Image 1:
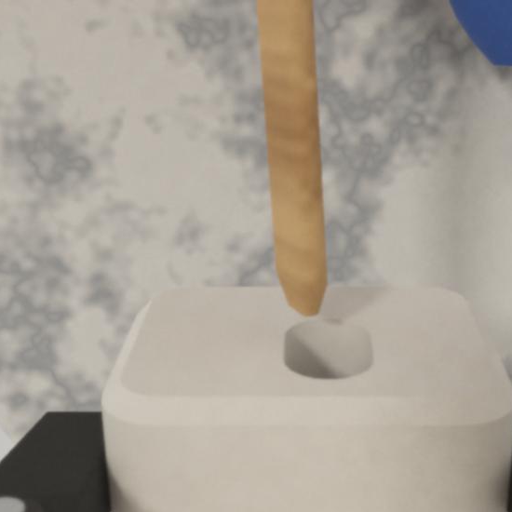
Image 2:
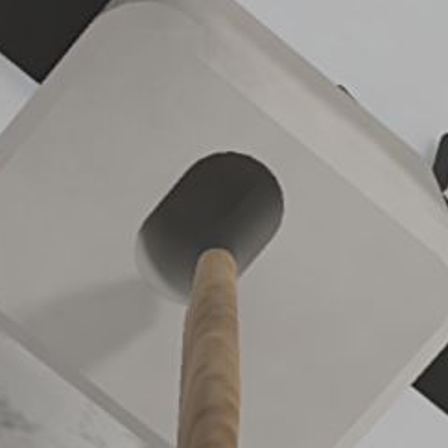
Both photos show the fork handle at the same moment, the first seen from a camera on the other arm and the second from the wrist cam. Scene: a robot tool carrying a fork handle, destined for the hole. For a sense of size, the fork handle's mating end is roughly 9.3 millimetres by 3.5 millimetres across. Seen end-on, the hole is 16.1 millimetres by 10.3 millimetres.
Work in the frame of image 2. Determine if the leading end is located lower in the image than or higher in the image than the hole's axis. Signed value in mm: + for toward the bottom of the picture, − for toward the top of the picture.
4

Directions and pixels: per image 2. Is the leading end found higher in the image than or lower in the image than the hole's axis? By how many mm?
4 mm lower

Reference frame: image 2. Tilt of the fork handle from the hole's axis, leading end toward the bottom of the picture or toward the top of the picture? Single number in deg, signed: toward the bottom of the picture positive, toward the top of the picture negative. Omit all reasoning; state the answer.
-3

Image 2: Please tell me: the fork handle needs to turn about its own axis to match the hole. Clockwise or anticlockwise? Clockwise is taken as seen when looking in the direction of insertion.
clockwise

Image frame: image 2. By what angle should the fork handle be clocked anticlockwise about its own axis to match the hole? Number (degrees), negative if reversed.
-27

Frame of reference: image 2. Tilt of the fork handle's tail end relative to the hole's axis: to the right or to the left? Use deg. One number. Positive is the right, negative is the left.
2

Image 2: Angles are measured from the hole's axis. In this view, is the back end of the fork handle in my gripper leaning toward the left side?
No

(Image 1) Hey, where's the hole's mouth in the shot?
(328, 347)

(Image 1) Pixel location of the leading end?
(303, 308)

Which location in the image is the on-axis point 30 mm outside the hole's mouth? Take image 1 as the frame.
(330, 87)

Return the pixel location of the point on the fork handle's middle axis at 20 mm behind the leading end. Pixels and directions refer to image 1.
(292, 141)

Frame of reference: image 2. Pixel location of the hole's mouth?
(209, 229)

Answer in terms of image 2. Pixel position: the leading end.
(209, 283)

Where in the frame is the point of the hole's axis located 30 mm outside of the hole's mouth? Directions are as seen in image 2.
(194, 318)

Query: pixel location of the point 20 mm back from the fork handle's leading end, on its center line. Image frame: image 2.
(208, 359)

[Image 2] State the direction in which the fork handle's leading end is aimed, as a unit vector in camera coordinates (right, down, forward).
[-0.03, -0.25, 0.97]

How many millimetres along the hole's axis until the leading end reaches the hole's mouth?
4 mm

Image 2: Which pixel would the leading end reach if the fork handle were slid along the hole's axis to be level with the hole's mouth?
(211, 273)

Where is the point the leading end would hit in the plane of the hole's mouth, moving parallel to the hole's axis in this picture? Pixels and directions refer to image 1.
(303, 335)
